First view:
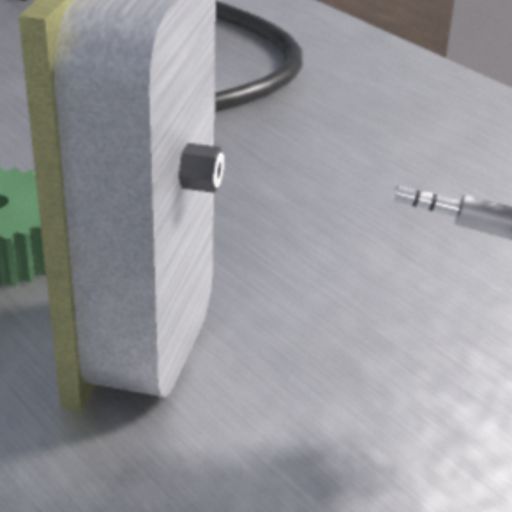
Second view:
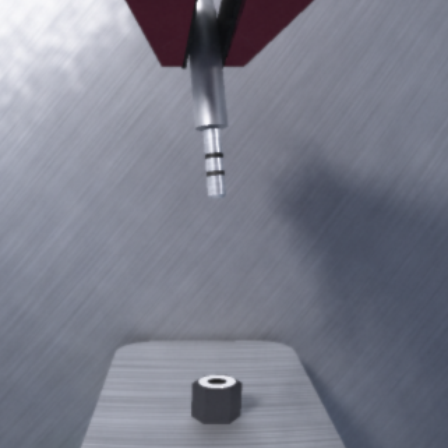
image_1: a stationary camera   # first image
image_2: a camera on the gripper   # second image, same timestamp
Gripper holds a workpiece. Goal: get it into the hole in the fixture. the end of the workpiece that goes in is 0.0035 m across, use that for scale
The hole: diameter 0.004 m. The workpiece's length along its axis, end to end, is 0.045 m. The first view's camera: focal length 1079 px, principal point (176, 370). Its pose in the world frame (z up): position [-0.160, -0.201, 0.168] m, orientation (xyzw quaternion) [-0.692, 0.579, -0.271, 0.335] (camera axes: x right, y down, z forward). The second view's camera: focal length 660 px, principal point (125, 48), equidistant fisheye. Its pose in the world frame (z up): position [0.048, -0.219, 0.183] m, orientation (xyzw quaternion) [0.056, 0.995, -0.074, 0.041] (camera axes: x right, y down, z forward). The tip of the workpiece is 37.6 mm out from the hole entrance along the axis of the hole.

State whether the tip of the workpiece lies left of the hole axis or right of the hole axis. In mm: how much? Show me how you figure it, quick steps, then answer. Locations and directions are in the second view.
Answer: Tip at (217, 198), hole at (217, 381)
Gap along the axis ≈ 37.6 mm
Pushed straight in, it lands at (214, 381)
Its miss has a component of 2.3 px left
Scale that way ≈ 5.03 px/mm
Offset = 2.3 / 5.03 = 0.5 mm
Final answer: Left, 0.5 mm

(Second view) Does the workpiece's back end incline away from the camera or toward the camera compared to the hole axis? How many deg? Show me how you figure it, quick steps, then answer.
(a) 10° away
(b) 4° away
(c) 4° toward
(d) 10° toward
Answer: If it were straight, the workpiece would be seen about 85° from end-on
It's seen about 95° from end-on
Its back end leans 95 - 85 = 10° away from the camera, so its tip points toward the camera
Final answer: a

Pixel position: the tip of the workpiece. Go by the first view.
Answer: (393, 192)

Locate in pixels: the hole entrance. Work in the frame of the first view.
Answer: (218, 170)

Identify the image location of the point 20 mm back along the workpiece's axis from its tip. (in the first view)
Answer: (488, 217)

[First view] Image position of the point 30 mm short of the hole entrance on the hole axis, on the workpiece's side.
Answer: (357, 188)

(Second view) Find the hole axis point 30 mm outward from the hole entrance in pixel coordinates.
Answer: (219, 236)

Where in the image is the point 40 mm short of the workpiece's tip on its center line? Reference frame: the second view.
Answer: (200, 5)

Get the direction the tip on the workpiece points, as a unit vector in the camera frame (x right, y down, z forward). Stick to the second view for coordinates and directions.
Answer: [0.05, 0.94, -0.32]

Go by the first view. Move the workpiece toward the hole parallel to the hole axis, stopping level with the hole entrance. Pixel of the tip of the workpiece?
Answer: (219, 169)
